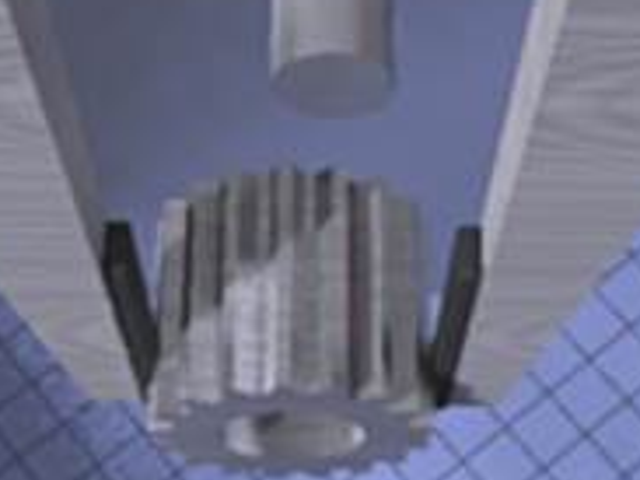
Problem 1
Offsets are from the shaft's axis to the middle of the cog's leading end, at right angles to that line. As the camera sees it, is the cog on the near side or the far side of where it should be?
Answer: the far side

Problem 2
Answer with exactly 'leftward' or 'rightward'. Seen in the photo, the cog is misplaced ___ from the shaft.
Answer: leftward

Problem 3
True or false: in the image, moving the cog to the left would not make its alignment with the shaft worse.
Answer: False
